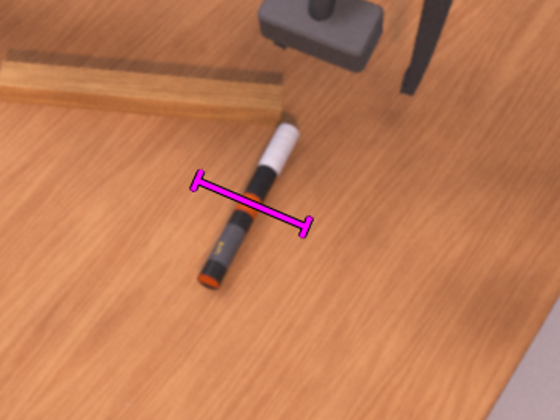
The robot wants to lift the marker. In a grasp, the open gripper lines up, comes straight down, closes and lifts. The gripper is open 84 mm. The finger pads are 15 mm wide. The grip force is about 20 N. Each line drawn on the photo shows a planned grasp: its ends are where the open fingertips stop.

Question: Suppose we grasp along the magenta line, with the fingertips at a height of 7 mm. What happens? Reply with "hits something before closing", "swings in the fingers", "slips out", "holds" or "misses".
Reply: holds
